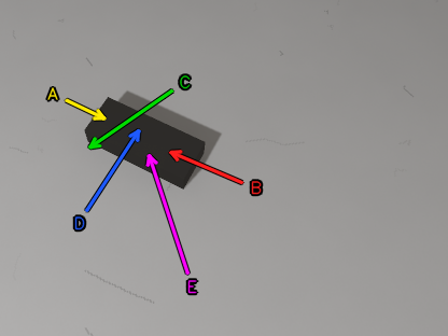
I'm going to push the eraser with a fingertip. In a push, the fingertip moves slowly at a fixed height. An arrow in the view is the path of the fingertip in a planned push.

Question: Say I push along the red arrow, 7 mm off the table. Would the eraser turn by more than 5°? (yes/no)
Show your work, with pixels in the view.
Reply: The push goes from [241, 182] to [171, 152].
In the view, it goes mostly left.
The center of mass is at [144, 141].
The push's line passes through the center of mass.
Pushing left, through the center of mass, slides it with almost no turn.
Answer: no
